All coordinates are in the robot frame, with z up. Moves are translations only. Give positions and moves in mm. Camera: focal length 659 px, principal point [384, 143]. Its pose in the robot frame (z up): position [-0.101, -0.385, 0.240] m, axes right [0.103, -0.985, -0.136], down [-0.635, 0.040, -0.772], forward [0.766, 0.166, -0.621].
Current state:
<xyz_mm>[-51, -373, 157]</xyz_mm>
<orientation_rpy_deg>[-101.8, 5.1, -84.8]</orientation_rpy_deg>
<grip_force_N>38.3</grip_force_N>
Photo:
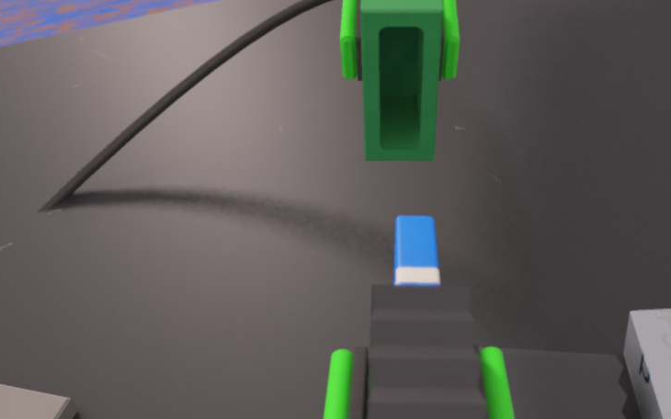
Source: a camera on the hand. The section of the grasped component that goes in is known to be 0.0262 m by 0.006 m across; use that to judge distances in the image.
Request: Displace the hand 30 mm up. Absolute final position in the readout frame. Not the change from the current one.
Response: [-51, -373, 187]
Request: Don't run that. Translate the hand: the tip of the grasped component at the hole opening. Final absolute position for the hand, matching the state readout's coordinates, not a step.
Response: [-20, -370, 172]
